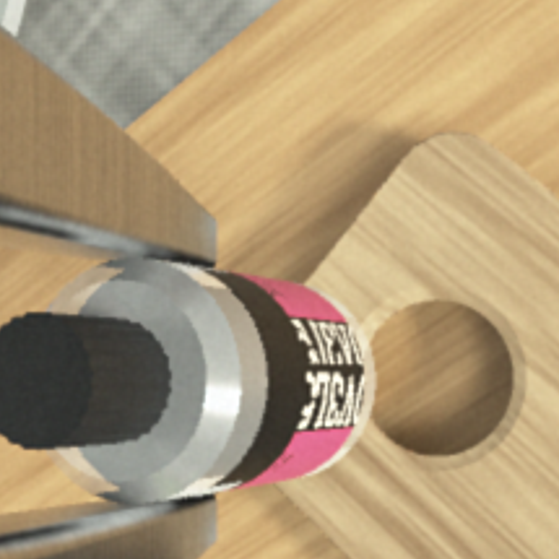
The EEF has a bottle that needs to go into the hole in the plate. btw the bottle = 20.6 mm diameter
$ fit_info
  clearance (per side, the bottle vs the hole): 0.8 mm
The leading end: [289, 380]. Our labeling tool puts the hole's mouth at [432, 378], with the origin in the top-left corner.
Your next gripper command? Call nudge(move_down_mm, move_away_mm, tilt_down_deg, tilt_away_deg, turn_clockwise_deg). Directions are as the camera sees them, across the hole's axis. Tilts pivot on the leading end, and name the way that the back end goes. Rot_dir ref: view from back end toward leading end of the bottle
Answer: nudge(-0.3, 0.0, 0, 0, 0)
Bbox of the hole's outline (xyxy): [357, 299, 511, 456]
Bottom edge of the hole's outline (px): [432, 457]
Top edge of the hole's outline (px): [433, 299]
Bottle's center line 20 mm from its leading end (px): [204, 380]
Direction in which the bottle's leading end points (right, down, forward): [0.48, -0.01, 0.88]
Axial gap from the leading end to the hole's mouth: 51.0 mm
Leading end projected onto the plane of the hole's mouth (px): [432, 380]
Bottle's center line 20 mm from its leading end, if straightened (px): [204, 380]
